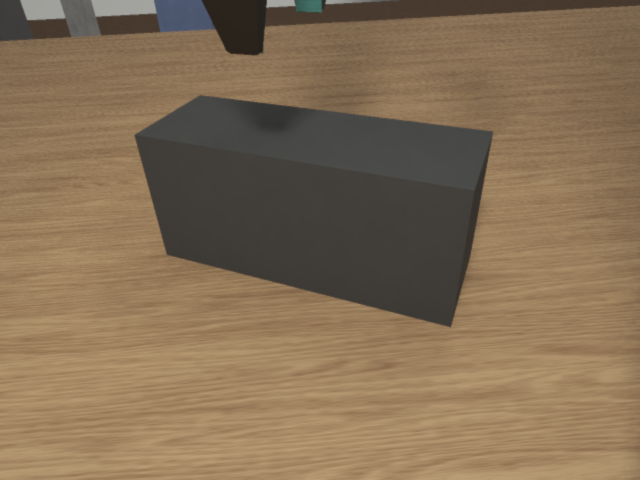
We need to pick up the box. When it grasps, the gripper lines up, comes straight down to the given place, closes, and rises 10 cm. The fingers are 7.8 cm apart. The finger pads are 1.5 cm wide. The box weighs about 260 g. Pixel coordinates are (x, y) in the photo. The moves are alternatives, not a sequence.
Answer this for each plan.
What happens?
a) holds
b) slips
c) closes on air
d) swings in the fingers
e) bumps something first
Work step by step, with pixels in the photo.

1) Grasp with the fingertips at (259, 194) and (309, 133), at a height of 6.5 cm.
Way in: clear.
The fingers overlap it by 2.0 cm from their tips.
Width at the pads: 6.6 cm
Once gripped, the pads press on it about 5° from head-on.
Weight: about 260 g
Center of mass: (313, 199), 1.6 cm horizontally from the middle of where it's gripped
The pads can hold that.
Answer: a

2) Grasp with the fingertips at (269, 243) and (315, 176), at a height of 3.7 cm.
Way in: clear.
The fingers overlap it by 4.8 cm from their tips.
Width at the pads: 6.6 cm
Once gripped, the pads press on it head-on.
Weight: about 260 g
Center of mass: (313, 199), 1.1 cm horizontally from the middle of where it's gripped
The pads can hold that.
Answer: a

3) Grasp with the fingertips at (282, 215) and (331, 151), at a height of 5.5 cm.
Way in: clear.
The fingers overlap it by 2.9 cm from their tips.
Width at the pads: 6.5 cm
Once gripped, the pads press on it head-on.
Weight: about 260 g
Center of mass: (313, 199), 0.2 cm horizontally from the middle of where it's gripped
The pads can hold that.
Answer: a

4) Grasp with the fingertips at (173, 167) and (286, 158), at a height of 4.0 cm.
Way in: clear.
The fingers overlap it by 4.5 cm from their tips.
They meet a corner or a slope.
That's too steep for friction to hold.
Answer: b

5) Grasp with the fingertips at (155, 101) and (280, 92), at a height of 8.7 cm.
Way in: clear.
Between the pads: nothing. They close 0.3 cm short of it.
Answer: c
